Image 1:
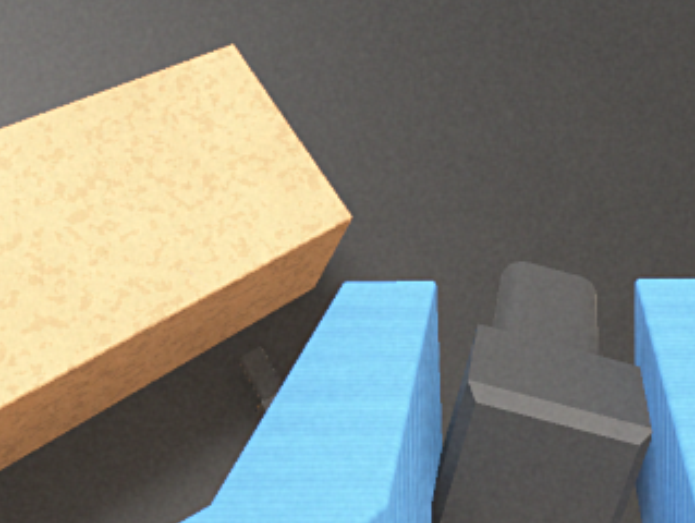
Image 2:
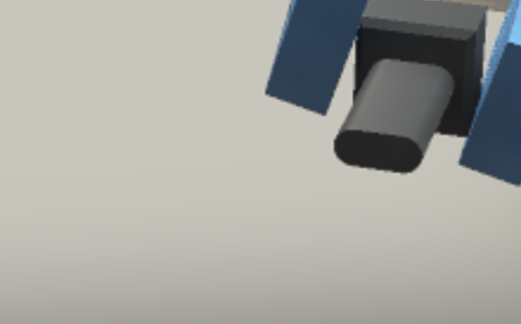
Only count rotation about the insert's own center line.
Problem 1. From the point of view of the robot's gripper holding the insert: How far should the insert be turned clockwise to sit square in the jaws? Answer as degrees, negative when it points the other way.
-16
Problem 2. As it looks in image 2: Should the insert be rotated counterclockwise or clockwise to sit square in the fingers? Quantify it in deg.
clockwise, 16°
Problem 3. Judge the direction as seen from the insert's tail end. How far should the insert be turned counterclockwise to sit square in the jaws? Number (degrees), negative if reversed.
16
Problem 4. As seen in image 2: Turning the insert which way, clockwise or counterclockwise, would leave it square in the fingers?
clockwise
